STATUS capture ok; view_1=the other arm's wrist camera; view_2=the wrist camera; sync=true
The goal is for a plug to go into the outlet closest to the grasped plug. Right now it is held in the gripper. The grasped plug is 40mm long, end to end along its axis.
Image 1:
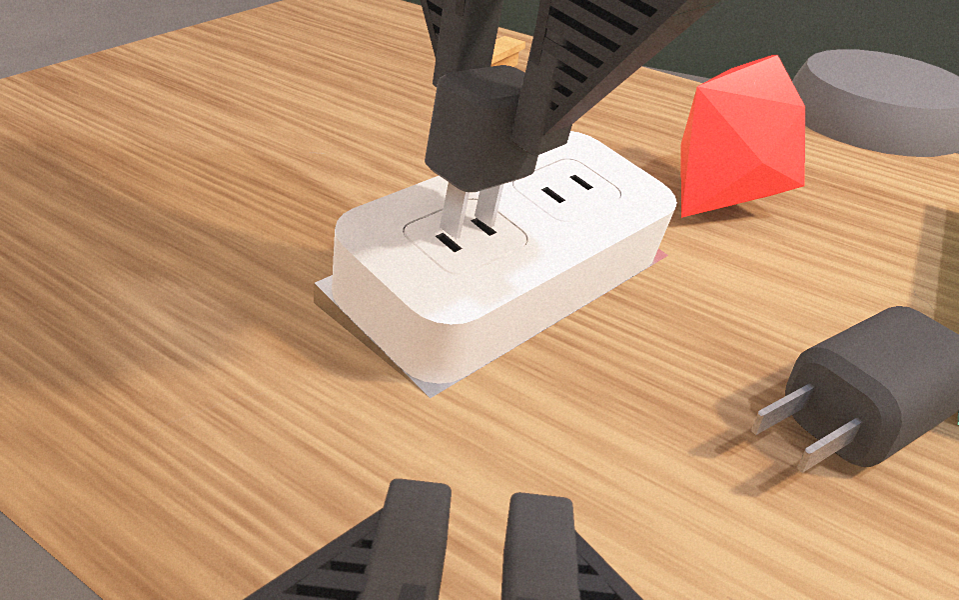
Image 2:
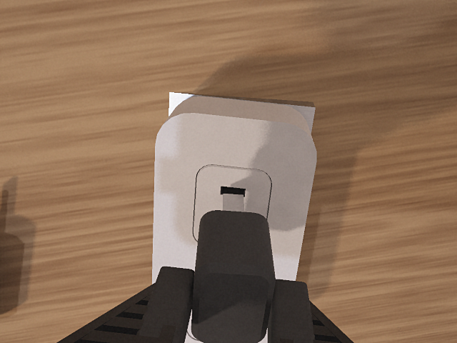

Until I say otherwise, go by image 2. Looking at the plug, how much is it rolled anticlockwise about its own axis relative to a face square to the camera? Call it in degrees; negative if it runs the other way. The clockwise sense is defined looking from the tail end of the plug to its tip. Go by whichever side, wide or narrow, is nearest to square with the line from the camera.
-5
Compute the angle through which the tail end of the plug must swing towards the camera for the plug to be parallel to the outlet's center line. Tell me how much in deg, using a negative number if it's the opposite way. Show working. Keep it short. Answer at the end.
If it were straight, the plug would be seen about 28° from end-on
It's seen about 35° from end-on
Its tail end leans 35 - 28 = 7° further from the camera, so its tip points nearer to the camera
Answer: 7
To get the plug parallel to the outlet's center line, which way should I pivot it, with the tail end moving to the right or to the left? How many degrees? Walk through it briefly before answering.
Tip at (231, 212)
30 mm back along its center line: (231, 280)
If it were straight, that would be at (223, 269)
The difference has a component of 9.7 px to the right
At about 3.96 px/mm, that's 9.7 / 3.96 = 2.4 mm
Its tail end leans asin(2.4 / 30) = 5° that way, so its tip points to the left
Answer: left, 5°
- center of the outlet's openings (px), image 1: (466, 234)
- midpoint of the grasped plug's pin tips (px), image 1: (467, 227)
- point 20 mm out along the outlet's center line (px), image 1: (479, 171)
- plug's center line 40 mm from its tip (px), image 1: (498, 81)
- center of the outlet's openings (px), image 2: (231, 209)
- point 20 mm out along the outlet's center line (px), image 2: (226, 243)
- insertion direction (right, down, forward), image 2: [0.06, -0.38, 0.92]
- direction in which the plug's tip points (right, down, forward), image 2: [0.00, -0.49, 0.87]
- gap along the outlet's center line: 2.0 mm
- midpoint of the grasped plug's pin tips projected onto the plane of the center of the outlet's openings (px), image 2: (231, 209)
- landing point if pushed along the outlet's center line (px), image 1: (465, 233)
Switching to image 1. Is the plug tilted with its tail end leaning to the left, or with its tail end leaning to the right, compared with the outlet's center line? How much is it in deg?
right, 1°
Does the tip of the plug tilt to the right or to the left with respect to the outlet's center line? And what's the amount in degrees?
left, 1°
